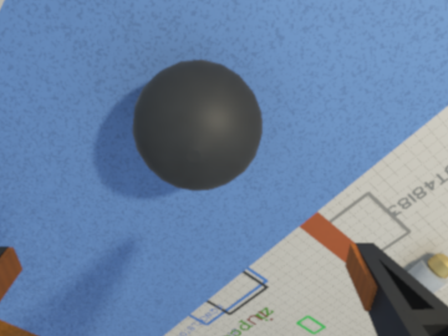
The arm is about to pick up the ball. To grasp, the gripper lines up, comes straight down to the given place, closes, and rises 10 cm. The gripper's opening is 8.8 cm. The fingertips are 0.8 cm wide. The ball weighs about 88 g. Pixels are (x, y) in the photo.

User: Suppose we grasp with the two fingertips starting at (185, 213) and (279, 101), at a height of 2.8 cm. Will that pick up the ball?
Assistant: No.
